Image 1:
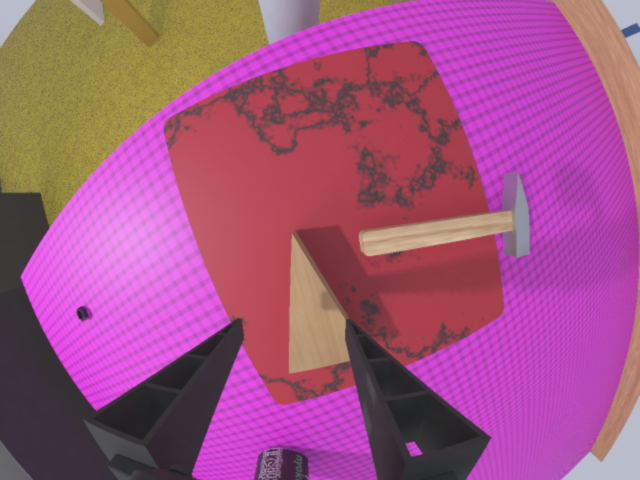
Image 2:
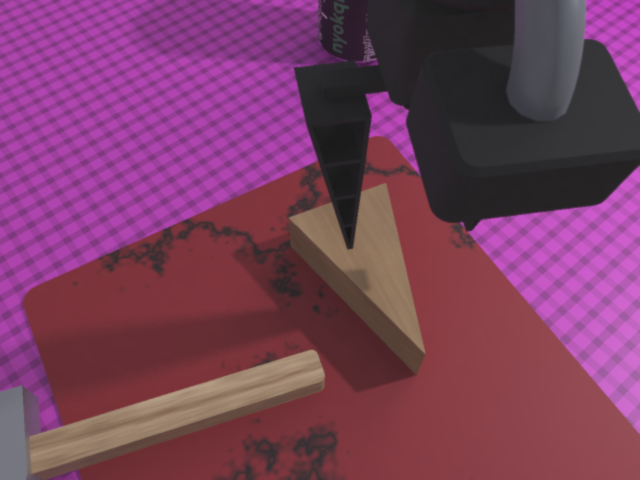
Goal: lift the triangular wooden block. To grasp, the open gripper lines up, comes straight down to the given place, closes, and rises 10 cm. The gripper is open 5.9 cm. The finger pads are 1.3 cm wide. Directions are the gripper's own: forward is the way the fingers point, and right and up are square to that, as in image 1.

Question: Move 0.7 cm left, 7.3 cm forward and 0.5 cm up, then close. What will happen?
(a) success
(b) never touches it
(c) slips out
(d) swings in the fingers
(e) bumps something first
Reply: e

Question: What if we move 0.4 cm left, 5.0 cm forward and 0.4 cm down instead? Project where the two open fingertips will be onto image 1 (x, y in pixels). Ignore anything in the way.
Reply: [254, 304] and [331, 304]

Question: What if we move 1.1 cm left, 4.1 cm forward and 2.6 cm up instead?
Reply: [239, 268] and [322, 269]
